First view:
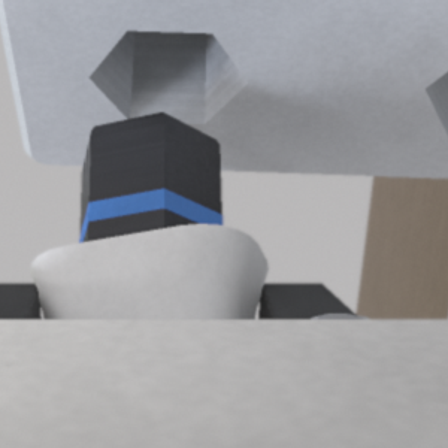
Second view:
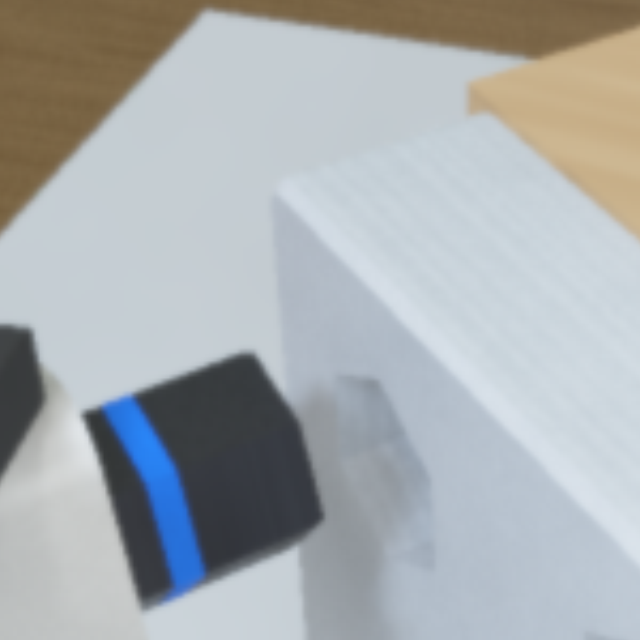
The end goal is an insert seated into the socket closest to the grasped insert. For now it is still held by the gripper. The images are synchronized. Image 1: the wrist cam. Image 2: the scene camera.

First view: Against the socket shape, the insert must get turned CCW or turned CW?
CW

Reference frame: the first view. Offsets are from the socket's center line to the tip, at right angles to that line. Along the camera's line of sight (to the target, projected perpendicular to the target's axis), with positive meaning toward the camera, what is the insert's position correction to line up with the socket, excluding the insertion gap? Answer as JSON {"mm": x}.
{"mm": 5.9}

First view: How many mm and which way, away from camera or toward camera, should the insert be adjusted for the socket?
5.9 mm toward the camera.

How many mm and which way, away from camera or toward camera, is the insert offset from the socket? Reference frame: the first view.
5.9 mm away from the camera.

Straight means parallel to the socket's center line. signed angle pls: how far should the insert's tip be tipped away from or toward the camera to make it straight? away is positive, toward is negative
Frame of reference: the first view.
+1.8°

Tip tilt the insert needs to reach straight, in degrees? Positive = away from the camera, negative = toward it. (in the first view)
+1.8°

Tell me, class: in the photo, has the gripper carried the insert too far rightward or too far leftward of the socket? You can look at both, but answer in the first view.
It has carried it too far leftward.

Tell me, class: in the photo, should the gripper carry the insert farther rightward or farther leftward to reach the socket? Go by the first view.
It should carry it farther rightward.

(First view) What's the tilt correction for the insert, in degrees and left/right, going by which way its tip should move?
2.3° right
